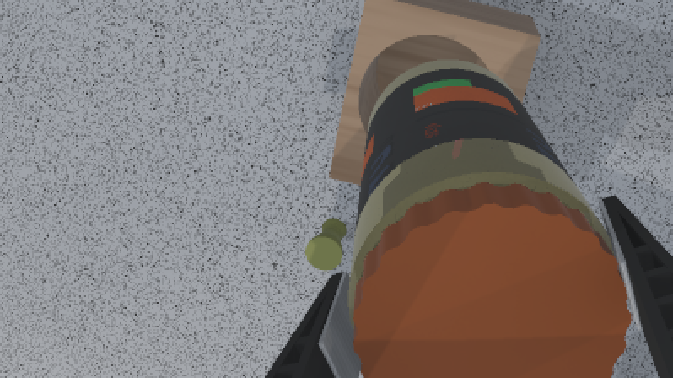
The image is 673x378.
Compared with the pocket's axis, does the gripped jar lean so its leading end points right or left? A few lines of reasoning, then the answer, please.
Leading end at (447, 137)
50 mm back along its center line: (457, 180)
If it were straight, that would be at (440, 184)
The difference has a component of 16.2 px right
At about 3.02 px/mm, that's 16.2 / 3.02 = 5.4 mm
Its tail end leans asin(5.4 / 50) = 6° that way, so its leading end points left
Answer: Left
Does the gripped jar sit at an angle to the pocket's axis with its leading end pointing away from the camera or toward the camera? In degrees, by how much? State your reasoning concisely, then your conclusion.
Leading end at (447, 137)
50 mm back along its center line: (457, 180)
If it were straight, that would be at (440, 184)
The difference has a component of 6.5 px toward the camera
At about 2.81 px/mm, that's 6.5 / 2.81 = 2.3 mm
Its tail end leans asin(2.3 / 50) = 3° that way, so its leading end points away from the camera
Answer: Away, 3°
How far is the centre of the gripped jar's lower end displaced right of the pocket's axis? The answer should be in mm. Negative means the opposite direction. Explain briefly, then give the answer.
Leading end at (447, 137), pocket at (427, 104)
Gap along the axis ≈ 45.7 mm
Pushed straight in, it lands at (452, 105)
Its miss has a component of 23.9 px right
Scale that way ≈ 2.19 px/mm
Offset = 23.9 / 2.19 = 10.9 mm
Answer: 10.9
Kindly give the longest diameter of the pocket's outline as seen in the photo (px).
140 px
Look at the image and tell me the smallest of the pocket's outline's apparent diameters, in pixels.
134 px
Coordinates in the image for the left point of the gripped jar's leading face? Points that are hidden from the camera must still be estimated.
(373, 124)
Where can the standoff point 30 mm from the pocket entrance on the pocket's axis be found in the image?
(422, 123)
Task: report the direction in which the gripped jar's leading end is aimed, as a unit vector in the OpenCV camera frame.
[-0.12, -0.33, 0.93]
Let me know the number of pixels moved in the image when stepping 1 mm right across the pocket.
2.2
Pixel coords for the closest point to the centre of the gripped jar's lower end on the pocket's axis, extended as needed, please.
(419, 135)
